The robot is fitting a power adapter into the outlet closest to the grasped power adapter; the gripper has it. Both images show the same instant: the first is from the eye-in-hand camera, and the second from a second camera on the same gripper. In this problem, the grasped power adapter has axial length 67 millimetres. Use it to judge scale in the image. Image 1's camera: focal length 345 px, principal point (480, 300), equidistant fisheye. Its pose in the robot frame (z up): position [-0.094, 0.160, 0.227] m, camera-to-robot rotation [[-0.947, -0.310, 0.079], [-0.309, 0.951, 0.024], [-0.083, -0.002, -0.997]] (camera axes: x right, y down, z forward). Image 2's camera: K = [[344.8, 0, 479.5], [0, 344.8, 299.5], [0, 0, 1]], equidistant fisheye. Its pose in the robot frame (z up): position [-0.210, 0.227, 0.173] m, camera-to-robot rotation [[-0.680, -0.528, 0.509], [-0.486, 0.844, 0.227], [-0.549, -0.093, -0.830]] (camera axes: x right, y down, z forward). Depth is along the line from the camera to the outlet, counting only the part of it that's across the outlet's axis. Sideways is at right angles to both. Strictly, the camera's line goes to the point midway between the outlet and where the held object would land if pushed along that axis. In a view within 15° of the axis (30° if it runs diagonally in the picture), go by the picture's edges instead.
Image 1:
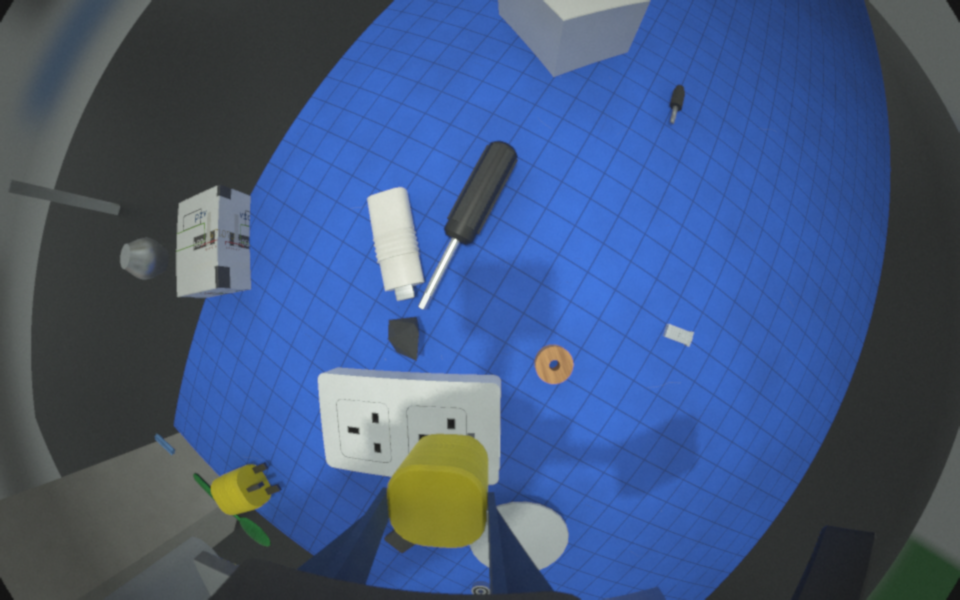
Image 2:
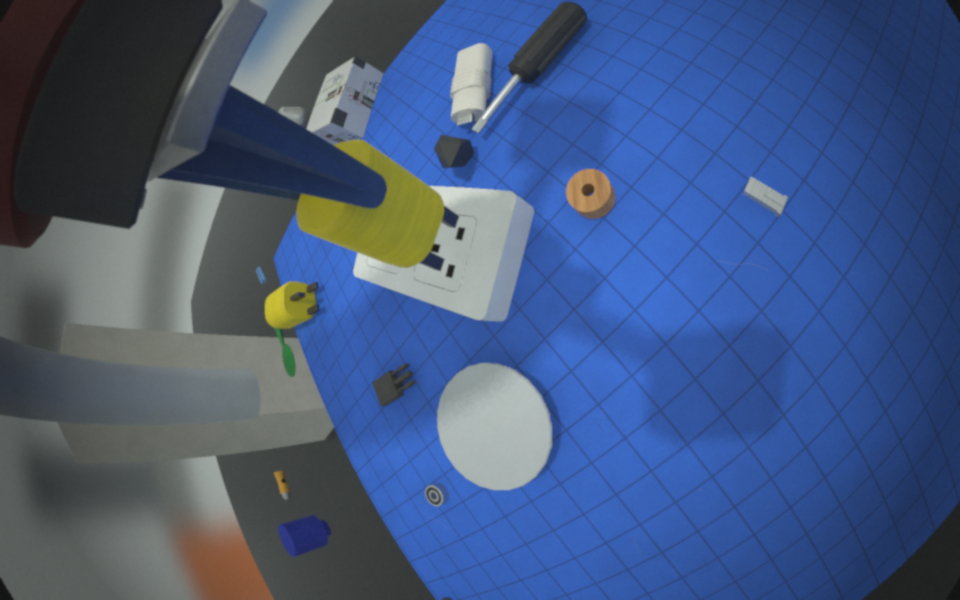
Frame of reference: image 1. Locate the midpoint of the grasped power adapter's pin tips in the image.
(454, 455)
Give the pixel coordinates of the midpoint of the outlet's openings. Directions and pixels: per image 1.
(436, 438)
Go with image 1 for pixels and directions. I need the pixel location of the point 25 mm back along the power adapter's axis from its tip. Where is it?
(448, 471)
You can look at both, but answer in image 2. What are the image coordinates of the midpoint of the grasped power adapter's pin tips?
(432, 240)
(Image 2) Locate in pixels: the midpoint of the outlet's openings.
(443, 249)
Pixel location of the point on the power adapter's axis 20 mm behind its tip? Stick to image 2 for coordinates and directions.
(406, 226)
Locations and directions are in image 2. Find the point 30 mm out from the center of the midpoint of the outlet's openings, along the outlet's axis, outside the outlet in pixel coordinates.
(406, 238)
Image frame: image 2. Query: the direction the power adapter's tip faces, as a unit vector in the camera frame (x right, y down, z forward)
[0.48, 0.19, 0.86]
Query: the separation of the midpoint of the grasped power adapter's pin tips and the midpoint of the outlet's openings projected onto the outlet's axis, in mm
27
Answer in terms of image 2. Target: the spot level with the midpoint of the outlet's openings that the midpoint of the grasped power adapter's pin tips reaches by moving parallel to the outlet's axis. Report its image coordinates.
(464, 251)
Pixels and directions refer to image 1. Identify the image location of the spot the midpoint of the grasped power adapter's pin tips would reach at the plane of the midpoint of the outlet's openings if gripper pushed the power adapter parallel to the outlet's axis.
(460, 437)
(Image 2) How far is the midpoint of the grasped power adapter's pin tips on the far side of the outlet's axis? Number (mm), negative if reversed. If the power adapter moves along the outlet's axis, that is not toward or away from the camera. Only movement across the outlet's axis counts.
-15
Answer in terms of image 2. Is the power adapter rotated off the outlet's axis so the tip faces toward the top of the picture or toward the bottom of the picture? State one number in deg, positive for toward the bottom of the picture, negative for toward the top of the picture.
+6.4
